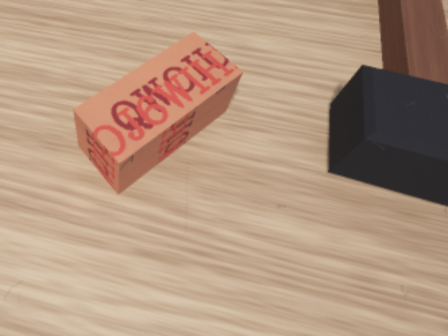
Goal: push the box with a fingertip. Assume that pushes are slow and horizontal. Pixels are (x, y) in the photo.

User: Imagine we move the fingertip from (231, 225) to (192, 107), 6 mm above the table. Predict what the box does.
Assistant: It slides, and turns counterclockwise by about 30° (seen from above).
